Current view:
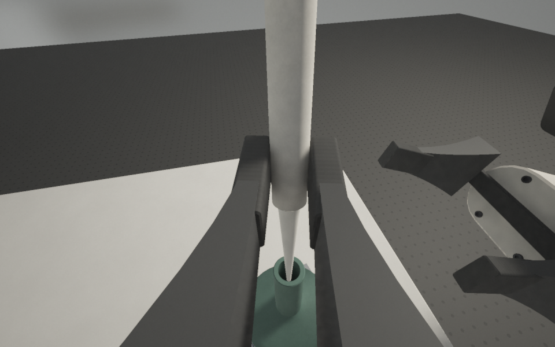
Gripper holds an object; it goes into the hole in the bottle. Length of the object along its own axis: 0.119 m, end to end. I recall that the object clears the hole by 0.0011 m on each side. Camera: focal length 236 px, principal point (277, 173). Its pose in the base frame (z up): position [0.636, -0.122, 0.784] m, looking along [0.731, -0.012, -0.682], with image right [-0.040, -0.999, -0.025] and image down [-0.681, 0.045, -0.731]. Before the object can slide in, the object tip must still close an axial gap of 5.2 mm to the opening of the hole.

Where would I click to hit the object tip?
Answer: (288, 279)

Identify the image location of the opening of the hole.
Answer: (289, 270)

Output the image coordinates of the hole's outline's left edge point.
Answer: (277, 269)

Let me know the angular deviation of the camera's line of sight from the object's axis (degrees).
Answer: 36.3°

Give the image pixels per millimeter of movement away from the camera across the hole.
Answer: 2.0

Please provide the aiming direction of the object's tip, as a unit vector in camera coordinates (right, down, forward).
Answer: [0.02, 0.87, 0.49]

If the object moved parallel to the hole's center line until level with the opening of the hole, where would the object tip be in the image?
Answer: (288, 284)

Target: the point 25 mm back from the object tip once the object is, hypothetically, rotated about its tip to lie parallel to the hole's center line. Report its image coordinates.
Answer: (289, 252)

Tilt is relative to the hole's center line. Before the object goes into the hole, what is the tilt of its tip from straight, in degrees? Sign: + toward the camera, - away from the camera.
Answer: +13.5°

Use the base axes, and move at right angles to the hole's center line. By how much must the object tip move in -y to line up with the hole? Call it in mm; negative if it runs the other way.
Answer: 0.7

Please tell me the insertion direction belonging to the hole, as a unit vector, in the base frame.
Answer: [0.00, 0.00, -1.00]

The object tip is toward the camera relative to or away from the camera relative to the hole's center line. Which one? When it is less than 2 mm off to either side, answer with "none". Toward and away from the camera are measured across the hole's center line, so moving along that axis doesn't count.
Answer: toward

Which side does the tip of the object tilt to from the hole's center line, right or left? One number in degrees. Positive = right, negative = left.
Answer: 0.4

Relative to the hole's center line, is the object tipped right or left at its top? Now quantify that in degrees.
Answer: left, 0.4°
